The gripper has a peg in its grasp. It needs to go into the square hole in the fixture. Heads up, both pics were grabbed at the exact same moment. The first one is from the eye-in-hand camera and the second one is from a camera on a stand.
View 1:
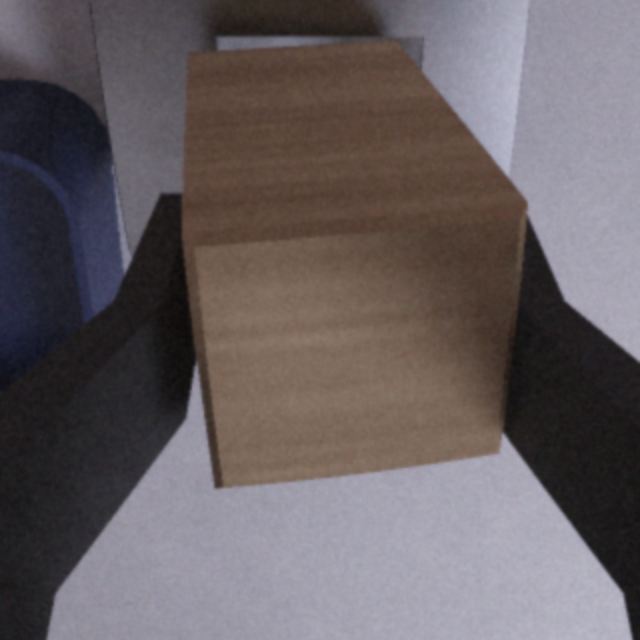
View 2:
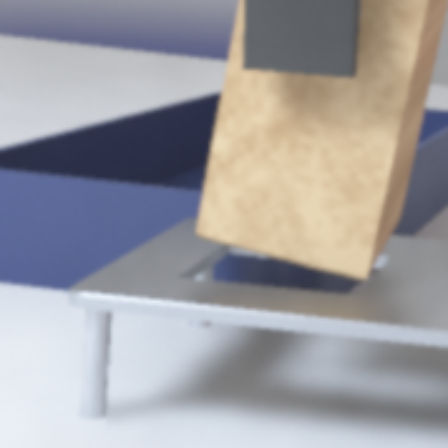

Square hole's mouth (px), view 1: (320, 126)
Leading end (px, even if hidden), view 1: (295, 140)
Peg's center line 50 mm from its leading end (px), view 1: (337, 284)
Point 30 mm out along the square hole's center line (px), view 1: (317, 221)
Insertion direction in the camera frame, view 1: [0.00, -0.52, 0.85]
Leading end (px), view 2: (302, 230)
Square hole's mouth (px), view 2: (290, 266)
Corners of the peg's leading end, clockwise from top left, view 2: (249, 186), (392, 224), (360, 280), (202, 238)
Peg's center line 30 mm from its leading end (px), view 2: (328, 103)
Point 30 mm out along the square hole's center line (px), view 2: (299, 129)
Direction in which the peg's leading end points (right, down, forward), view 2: [-0.22, 0.94, 0.24]
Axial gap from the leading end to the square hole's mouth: 7.0 mm
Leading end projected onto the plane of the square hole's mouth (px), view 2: (299, 262)
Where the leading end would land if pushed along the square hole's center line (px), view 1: (297, 121)
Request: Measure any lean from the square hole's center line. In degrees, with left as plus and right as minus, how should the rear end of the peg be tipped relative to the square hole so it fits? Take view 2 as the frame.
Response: +7.1°
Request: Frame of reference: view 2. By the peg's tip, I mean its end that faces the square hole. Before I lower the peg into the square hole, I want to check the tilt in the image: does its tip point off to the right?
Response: No
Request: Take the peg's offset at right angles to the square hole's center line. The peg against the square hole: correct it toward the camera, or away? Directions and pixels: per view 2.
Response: toward the camera
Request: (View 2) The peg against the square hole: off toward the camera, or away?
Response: away
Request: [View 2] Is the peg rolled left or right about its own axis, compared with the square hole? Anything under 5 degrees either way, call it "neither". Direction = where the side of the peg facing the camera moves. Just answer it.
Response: neither
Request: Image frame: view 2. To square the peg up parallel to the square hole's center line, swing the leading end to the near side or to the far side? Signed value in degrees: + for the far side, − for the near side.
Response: -10.9
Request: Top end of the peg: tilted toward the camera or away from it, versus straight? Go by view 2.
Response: Toward
